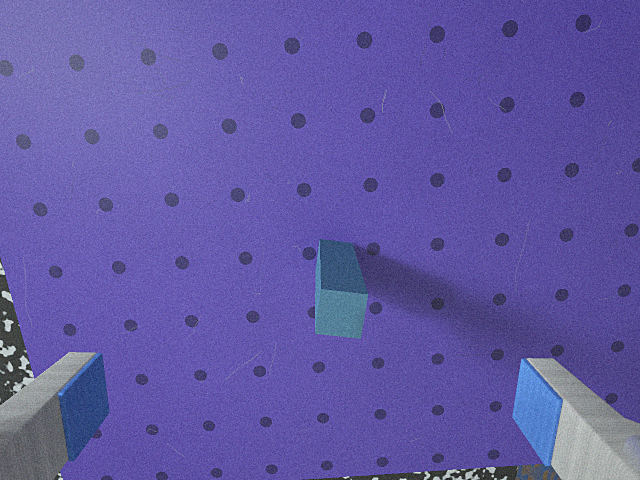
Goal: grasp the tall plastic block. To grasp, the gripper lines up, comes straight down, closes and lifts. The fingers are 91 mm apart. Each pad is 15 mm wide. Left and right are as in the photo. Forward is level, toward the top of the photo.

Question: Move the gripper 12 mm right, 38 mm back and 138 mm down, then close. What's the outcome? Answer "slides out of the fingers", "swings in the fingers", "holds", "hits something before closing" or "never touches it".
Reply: holds

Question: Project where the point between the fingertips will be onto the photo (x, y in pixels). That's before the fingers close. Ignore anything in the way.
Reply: [336, 299]
